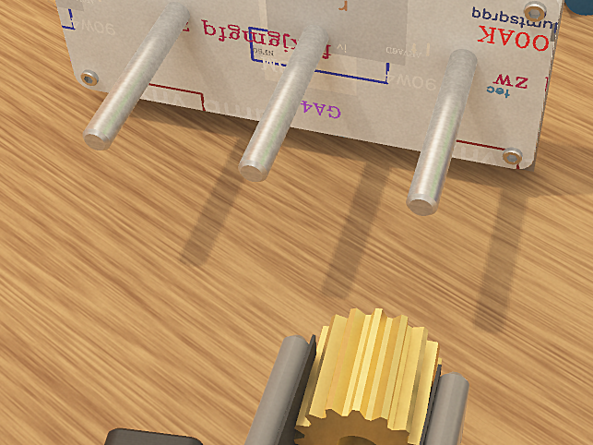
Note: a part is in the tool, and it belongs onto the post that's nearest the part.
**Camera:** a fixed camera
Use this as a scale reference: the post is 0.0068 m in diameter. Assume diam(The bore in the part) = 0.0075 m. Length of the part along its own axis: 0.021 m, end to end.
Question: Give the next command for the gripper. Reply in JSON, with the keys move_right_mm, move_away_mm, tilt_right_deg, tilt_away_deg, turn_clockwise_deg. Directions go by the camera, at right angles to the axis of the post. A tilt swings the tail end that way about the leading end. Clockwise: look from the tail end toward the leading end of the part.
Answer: {"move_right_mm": 0.0, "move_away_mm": 0.0, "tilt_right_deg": -3, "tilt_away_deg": 3, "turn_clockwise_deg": 0}
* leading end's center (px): (380, 347)
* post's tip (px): (420, 207)
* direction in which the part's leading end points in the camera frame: [0.22, -0.64, 0.74]
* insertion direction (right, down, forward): [0.28, -0.66, 0.69]
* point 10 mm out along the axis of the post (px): (410, 243)
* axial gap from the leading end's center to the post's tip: 3.5 cm
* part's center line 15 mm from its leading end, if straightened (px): (360, 419)
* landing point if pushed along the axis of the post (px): (420, 207)
